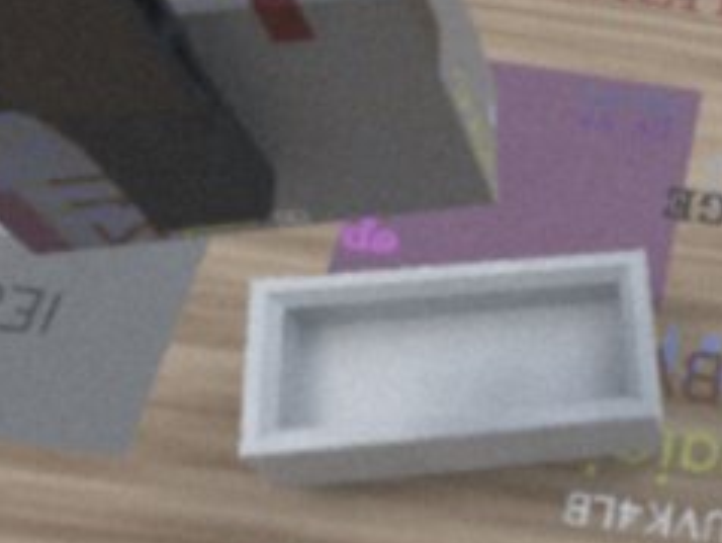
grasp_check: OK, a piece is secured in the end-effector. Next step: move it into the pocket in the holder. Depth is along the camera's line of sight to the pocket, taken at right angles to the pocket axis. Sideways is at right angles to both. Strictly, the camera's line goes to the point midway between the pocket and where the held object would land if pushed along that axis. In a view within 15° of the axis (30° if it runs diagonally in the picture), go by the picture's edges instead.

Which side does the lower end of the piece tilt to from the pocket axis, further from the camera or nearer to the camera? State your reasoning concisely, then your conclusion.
If it were straight, the piece would be seen about 39° from end-on
It's seen about 45° from end-on
Its tail end leans 45 - 39 = 6° further from the camera, so its lower end points nearer to the camera
=> Nearer
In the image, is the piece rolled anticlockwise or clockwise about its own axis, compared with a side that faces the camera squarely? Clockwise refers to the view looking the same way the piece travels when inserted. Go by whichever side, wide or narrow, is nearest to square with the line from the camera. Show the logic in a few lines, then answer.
Across its lower end, its midline runs from (63, 192) to (489, 147)
Square to the camera, that would run from (75, 276) to (463, 74)
So it's rolled about 30° clockwise
=> Clockwise
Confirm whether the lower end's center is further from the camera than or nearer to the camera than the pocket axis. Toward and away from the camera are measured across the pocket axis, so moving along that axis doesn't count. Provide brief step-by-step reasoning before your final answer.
Lower end at (280, 169), pocket at (453, 347)
Gap along the axis ≈ 46.3 mm
Pushed straight in, it lands at (393, 341)
Its miss has a component of 32.6 px further from the camera
Scale that way ≈ 5.75 px/mm
Offset = 32.6 / 5.75 = 5.7 mm
=> Further
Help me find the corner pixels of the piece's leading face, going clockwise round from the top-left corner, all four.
(74, 136), (489, 94), (490, 203), (51, 252)
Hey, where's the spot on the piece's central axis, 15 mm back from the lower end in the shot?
(215, 77)
